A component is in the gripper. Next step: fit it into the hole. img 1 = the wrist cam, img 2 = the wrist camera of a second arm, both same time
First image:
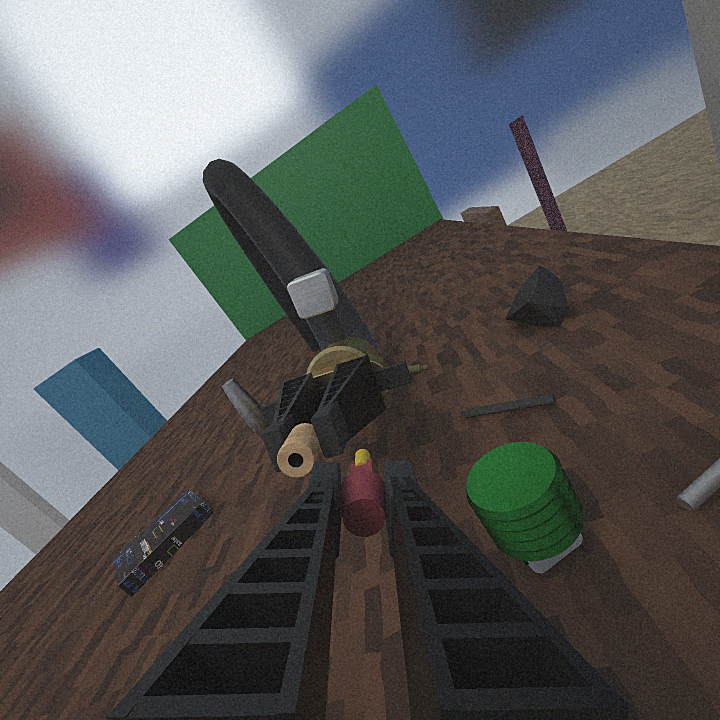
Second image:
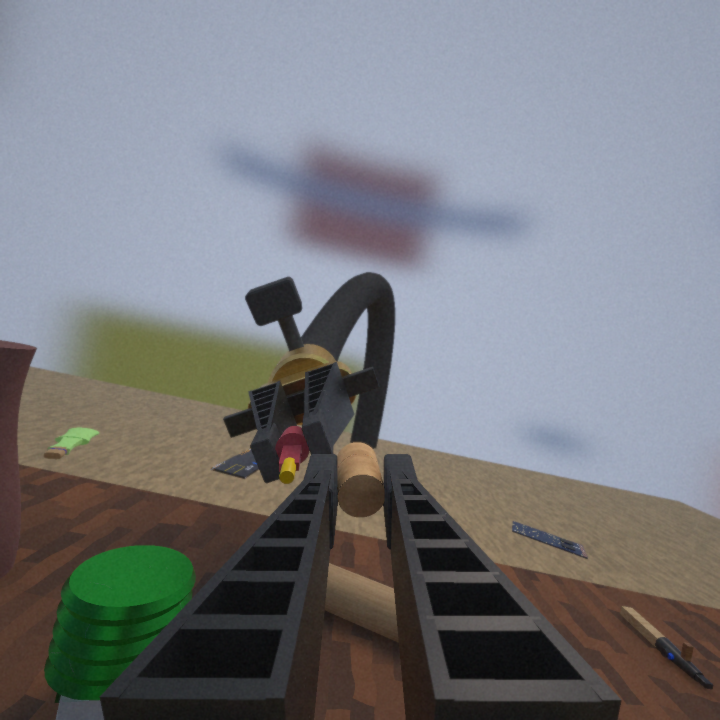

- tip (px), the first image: [362, 455]
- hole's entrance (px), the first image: [295, 460]
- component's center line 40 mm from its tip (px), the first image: [363, 515]
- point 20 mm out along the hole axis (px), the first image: [284, 484]
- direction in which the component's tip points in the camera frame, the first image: [0.00, -0.19, 0.98]
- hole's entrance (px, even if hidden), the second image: [356, 460]
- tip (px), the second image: [286, 477]
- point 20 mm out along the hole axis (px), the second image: [353, 438]
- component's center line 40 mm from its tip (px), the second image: [294, 438]
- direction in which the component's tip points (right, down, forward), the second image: [0.10, 0.15, -0.98]
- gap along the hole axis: 0.5 mm
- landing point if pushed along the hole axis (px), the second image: [286, 478]
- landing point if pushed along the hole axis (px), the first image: [362, 454]
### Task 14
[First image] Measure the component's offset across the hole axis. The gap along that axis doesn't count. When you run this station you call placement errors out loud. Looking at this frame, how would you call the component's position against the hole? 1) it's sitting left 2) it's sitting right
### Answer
2
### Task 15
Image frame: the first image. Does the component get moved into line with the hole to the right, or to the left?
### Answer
left
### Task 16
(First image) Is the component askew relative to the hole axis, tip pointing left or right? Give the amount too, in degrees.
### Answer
left, 2.6 deg
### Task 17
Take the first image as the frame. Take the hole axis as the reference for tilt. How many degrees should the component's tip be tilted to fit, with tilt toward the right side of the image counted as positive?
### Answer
2.6°
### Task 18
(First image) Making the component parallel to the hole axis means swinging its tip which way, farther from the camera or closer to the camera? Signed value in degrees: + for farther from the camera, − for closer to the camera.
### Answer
+2.1
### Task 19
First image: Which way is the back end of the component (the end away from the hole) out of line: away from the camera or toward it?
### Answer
Away from the camera
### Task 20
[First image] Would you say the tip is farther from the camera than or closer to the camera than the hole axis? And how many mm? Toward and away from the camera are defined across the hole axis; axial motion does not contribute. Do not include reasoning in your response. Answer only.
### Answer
closer, 10.2 mm
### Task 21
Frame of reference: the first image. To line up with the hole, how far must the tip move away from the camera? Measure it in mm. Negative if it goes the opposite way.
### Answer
+10.2
